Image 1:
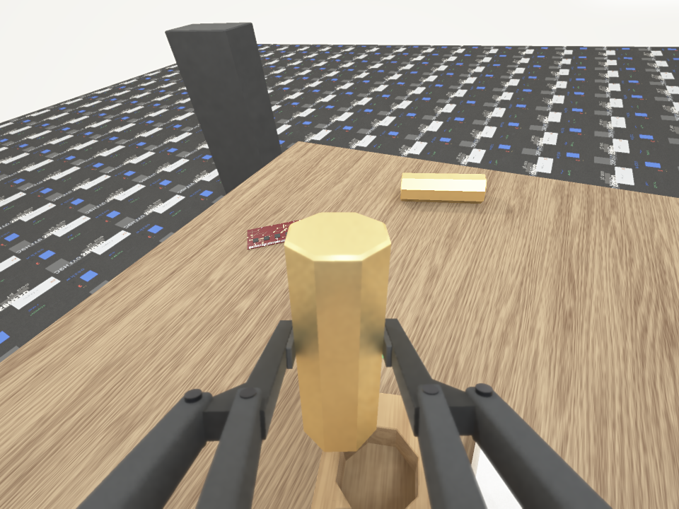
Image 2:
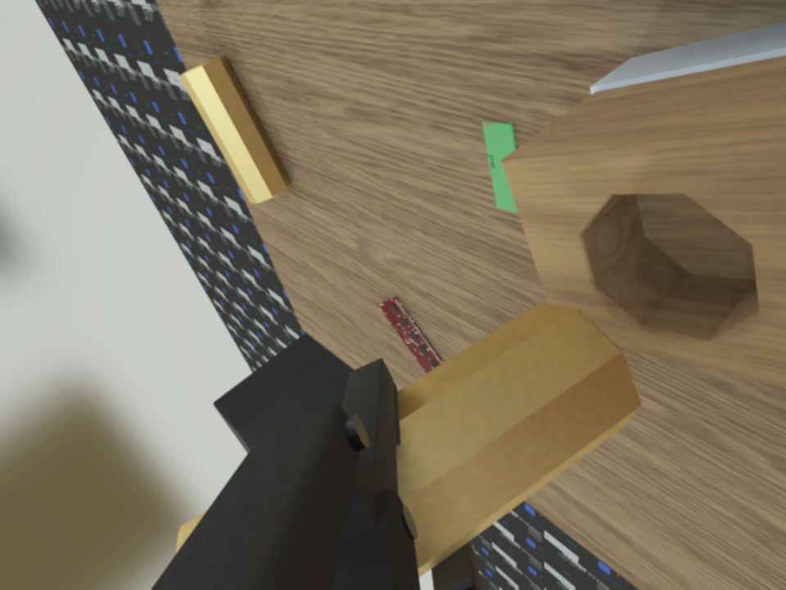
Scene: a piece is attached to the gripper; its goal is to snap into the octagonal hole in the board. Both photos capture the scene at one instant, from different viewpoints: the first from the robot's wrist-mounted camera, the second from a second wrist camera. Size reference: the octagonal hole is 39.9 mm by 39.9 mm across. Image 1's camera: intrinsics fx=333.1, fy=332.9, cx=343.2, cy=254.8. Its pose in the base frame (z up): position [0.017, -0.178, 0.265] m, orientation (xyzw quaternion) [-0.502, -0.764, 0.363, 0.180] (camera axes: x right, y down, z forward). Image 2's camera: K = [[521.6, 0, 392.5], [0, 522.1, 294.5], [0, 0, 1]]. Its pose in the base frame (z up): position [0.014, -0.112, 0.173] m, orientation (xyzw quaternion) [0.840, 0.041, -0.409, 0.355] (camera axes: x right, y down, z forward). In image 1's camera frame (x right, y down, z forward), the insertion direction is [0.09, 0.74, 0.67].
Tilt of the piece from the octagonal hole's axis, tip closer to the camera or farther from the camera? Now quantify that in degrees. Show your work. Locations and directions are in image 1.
Tip at [339, 417]
50 mm back along its center line: [339, 347]
If it were straight, that would be at [328, 368]
The difference has a component of 20.2 px farther from the camera
At about 2.1 px/mm, that's 20.2 / 2.1 = 9.6 mm
Its back end leans asin(9.6 / 50) = 11° that way, so its tip points closer to the camera
Answer: closer, 11 degrees

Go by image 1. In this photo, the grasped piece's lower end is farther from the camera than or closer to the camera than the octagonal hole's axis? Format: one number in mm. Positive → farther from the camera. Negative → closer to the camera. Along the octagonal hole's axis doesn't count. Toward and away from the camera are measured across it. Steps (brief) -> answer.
Image 1: tip at [339, 417], octagonal hole at [377, 468]
Image 2: tip at [584, 361], octagonal hole at [660, 269]
Let g be the gap along the axis, d the offset away from image 1's camera, and s the offset to the right in image 1
s ≈ -14.5 mm
In image 1 it looks 22.6 mm out along the axis: 0.26 g + 0.96 d + 0.14 s = 22.6
In image 2 it looks 30.0 mm out along the axis: 0.7 g + 0.62 d - 0.36 s = 30.0
Solving: g = 16.7 mm, d = 21.1 mm
Answer: 21.1

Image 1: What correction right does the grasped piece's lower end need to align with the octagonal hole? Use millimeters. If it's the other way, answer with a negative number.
14.5

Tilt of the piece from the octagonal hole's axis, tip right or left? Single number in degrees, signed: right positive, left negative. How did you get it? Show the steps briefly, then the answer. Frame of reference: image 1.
Tip at [339, 417]
50 mm back along its center line: [339, 347]
If it were straight, that would be at [328, 368]
The difference has a component of 13.6 px right
At about 2.36 px/mm, that's 13.6 / 2.36 = 5.8 mm
Its back end leans asin(5.8 / 50) = 7° that way, so its tip points left
Answer: -7

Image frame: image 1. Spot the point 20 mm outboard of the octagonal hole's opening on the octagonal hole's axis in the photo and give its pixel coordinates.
[376, 455]

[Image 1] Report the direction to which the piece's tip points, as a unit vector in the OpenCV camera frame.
[0.00, 0.86, 0.51]

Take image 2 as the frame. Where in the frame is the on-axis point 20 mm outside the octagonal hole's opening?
[615, 318]

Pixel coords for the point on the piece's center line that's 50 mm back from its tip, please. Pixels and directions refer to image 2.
[430, 465]

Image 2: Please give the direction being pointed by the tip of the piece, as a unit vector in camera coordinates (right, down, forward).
[0.84, -0.48, 0.25]

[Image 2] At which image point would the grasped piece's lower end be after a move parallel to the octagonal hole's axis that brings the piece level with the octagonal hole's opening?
[618, 324]

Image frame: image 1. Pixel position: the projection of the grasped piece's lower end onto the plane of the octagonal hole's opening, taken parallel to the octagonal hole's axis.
[342, 430]
